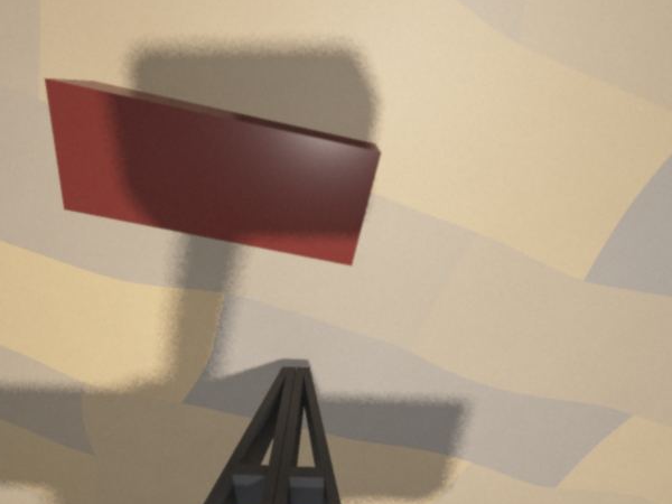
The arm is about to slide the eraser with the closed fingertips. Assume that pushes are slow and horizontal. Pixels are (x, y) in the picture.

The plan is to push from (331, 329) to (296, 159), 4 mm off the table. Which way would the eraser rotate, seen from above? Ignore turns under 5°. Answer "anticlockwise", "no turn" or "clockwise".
anticlockwise
